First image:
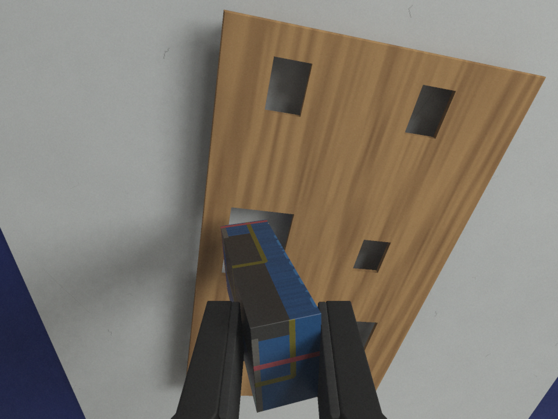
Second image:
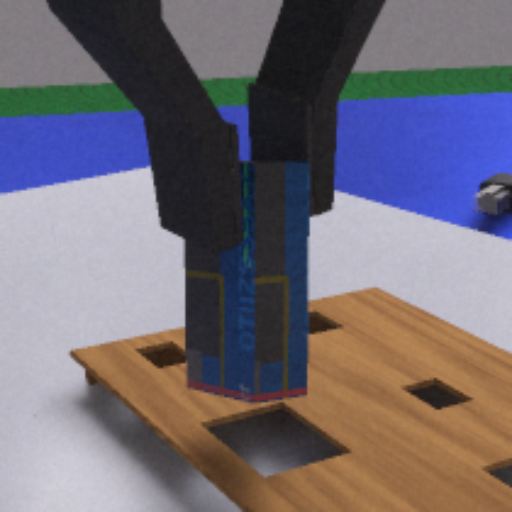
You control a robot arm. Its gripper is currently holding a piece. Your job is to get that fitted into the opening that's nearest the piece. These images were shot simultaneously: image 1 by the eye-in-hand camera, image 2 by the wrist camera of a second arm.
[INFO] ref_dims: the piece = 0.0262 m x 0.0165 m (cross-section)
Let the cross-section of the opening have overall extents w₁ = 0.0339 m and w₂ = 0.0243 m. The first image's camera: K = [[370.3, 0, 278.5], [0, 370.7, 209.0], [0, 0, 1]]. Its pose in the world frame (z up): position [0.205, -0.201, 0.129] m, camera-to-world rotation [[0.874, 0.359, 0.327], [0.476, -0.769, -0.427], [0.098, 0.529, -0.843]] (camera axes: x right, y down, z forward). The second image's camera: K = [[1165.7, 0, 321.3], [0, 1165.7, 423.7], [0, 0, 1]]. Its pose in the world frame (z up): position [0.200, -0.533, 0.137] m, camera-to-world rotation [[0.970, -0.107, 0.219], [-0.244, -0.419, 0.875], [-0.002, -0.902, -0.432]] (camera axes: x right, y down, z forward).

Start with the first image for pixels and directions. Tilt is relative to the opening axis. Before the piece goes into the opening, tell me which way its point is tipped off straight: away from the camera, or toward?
Away
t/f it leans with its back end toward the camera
true
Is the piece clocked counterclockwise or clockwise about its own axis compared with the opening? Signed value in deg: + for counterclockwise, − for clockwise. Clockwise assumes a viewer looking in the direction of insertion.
+11
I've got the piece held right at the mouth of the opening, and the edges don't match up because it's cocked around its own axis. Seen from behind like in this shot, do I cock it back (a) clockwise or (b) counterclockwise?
a
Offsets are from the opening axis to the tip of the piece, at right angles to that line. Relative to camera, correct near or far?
Far
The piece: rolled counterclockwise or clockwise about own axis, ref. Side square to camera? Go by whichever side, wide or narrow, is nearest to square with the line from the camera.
Clockwise
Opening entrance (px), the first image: [256, 246]
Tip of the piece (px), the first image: [246, 254]
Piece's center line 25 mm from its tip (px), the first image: [260, 293]
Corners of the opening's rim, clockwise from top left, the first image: [231, 207], [294, 214], [277, 279], [221, 275]
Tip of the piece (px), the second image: [246, 391]
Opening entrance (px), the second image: [274, 437]
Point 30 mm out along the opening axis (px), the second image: [271, 322]
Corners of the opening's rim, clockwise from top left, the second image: [199, 423], [282, 402], [352, 451], [264, 477]
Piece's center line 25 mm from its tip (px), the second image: [245, 288]
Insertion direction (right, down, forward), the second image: [0.00, 0.90, 0.43]
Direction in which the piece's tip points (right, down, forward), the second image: [-0.01, 0.98, 0.21]
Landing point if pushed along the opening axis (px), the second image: [247, 435]
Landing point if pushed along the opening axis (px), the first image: [245, 236]
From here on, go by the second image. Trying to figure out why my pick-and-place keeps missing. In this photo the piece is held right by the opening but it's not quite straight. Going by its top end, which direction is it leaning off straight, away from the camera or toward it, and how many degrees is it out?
Away from the camera, 13°
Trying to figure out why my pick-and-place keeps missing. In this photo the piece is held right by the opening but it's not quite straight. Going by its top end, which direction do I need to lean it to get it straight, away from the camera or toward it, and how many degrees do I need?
Toward the camera, 13°
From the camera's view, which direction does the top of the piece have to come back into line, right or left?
Left
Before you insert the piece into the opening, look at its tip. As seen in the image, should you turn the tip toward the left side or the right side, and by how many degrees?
The right side, 2 degrees
